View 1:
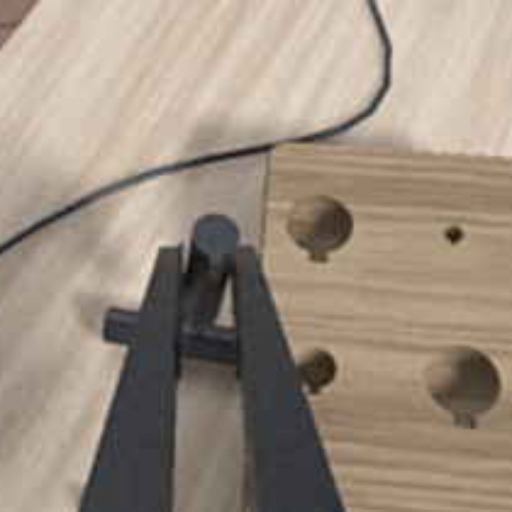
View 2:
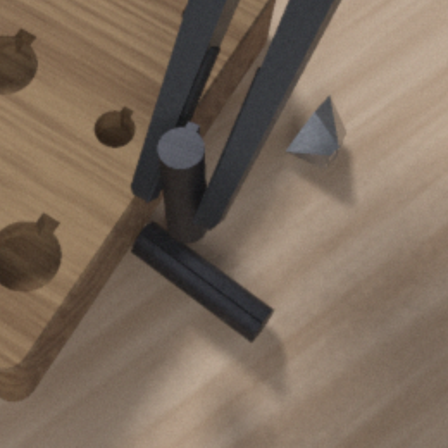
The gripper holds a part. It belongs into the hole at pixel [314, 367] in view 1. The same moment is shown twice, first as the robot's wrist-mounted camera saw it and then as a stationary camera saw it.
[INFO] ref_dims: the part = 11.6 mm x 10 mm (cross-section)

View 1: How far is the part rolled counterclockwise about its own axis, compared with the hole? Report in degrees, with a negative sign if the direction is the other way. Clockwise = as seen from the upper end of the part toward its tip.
5.9
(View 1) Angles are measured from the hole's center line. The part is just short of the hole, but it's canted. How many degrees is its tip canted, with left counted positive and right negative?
+6.2°
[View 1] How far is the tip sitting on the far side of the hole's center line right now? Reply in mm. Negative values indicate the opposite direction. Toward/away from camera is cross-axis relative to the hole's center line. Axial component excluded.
11
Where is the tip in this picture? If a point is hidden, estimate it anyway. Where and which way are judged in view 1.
(199, 309)
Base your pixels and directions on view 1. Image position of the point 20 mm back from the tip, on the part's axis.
(207, 272)
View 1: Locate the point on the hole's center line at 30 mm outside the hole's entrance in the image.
(330, 312)
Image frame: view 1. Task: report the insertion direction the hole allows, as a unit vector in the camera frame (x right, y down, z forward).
[0.02, 0.49, 0.87]
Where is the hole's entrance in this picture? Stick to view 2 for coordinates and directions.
(114, 129)
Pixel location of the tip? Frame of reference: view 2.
(187, 224)
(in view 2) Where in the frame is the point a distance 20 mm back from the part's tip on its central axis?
(184, 185)
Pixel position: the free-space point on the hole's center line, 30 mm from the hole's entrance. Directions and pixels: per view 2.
(114, 71)
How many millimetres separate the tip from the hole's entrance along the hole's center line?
1 mm
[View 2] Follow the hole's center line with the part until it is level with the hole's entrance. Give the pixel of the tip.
(187, 225)
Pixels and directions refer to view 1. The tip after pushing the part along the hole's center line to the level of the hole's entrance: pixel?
(199, 311)
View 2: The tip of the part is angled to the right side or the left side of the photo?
It is angled to the right side.
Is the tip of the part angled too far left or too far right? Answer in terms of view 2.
Too far right
